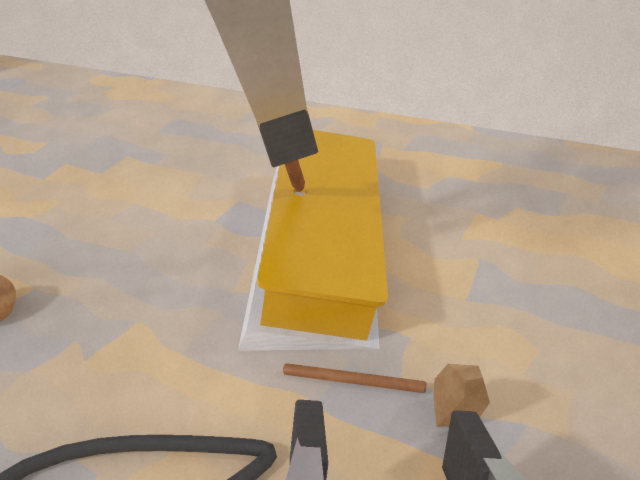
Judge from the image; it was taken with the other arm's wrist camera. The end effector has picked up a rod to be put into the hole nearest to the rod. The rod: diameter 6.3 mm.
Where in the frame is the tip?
x=299, y=187
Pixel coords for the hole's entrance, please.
x=300, y=191
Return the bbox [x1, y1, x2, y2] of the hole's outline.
[293, 187, 307, 195]
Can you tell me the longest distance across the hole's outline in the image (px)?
14
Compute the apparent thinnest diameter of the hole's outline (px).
7
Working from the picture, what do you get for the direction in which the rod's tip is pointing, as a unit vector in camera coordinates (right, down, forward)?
[0.15, 0.47, 0.87]
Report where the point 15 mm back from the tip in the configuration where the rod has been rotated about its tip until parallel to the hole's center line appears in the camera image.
x=304, y=159
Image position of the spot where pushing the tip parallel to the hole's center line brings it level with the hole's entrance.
x=299, y=191
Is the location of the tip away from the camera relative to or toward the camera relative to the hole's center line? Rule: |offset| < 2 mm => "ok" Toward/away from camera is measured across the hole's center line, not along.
ok
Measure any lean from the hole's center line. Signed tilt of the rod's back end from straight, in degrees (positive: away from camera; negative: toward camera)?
-28°
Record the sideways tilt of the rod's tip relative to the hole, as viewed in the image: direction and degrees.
Right, 15°
